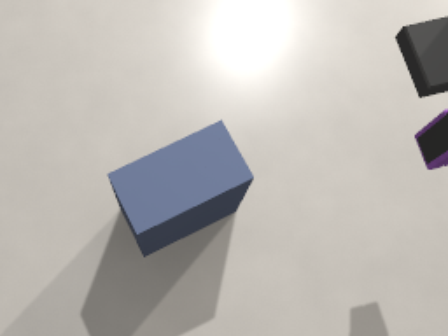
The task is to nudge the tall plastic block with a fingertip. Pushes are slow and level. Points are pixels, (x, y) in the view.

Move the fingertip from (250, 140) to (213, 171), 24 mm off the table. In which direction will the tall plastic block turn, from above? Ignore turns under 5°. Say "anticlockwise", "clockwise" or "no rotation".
no rotation
